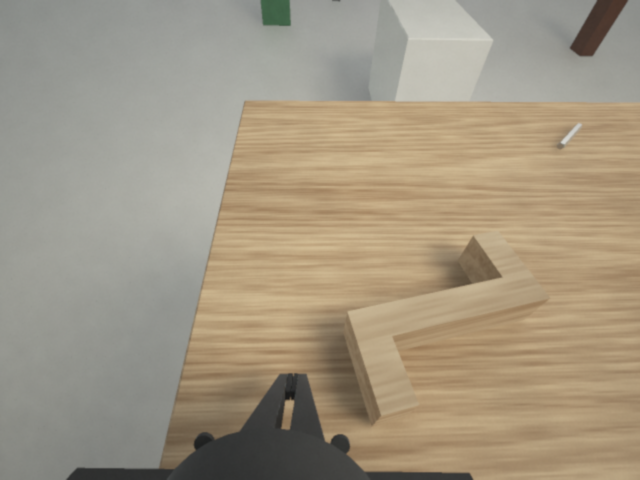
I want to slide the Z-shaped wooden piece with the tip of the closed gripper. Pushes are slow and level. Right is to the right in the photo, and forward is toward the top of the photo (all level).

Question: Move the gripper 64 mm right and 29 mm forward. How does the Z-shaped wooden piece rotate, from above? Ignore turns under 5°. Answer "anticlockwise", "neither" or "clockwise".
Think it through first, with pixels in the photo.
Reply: The push goes from (293, 377) to (411, 322).
In the photo, it goes mostly right.
The center of mass is at (442, 316). Projected to the push's height, it's at (448, 308).
The push's line passes through the center of mass.
Pushing right, through the center of mass, slides it with almost no turn.
Answer: neither

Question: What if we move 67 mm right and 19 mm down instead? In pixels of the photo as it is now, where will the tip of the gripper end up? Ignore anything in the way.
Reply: (419, 388)
